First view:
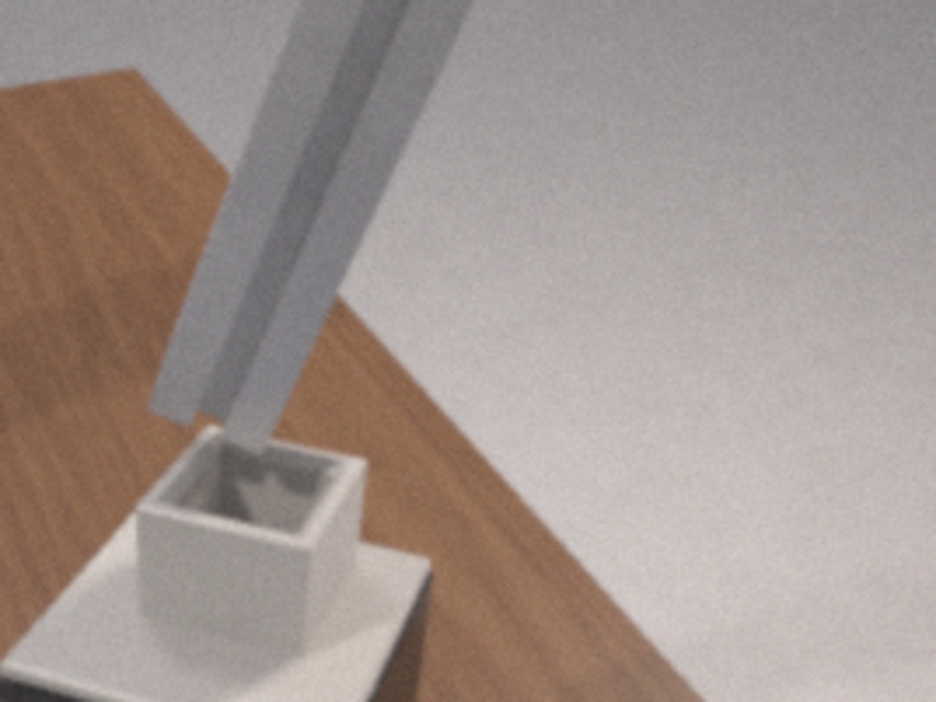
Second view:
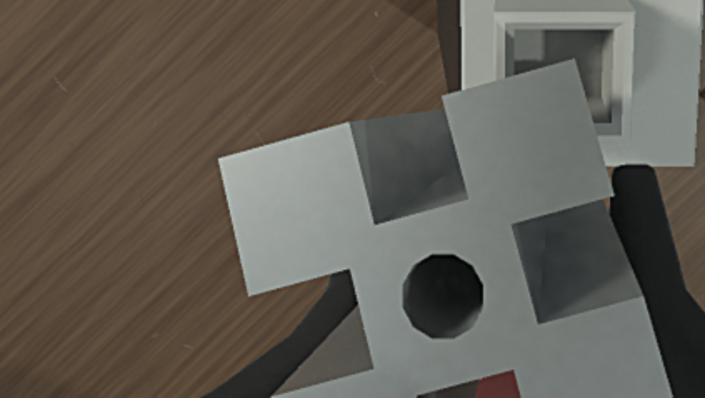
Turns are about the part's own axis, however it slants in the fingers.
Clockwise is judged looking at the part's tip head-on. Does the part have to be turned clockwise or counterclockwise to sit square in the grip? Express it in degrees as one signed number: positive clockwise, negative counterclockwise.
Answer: -16
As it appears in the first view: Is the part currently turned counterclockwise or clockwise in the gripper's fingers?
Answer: Counterclockwise
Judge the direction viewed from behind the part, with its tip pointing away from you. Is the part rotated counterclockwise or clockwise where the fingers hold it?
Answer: Counterclockwise
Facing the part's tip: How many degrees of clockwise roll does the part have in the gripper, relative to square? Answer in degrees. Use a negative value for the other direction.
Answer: +16
